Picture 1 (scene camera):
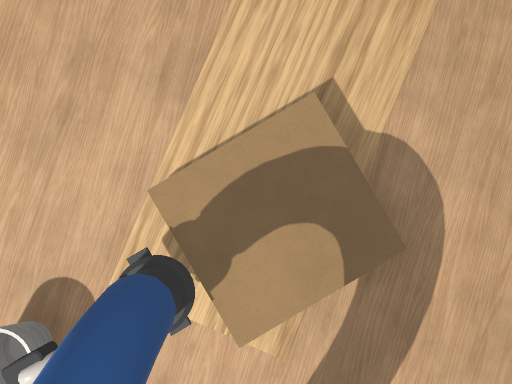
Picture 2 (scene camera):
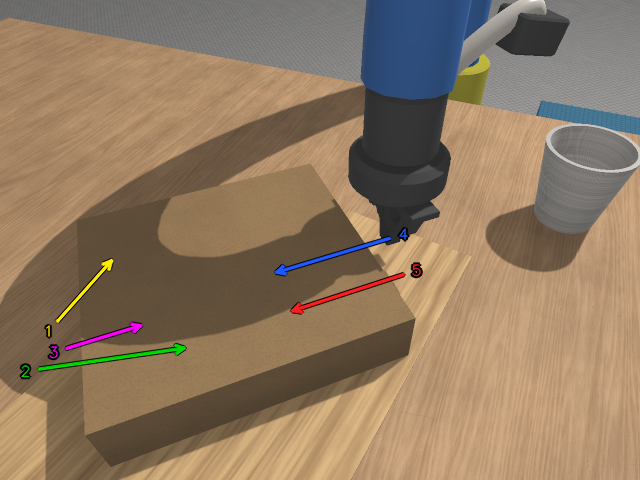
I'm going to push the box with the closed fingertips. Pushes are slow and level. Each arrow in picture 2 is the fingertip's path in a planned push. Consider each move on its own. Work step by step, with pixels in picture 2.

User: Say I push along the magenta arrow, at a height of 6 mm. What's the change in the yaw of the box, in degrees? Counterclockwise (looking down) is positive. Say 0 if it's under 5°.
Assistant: Center of mass: (231, 283)
Path: (66, 348) to (140, 325)
The line of the push goes through the center of mass.
That leaves almost no lever to turn it.
Answer: 0

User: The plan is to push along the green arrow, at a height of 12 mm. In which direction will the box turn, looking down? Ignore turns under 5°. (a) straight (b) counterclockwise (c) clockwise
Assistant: Center of mass: (231, 283)
Path: (39, 369) to (184, 348)
Looking along the push, its line passes 46 mm right of the center of mass.
Pushing on the right turns it counterclockwise.
Answer: b
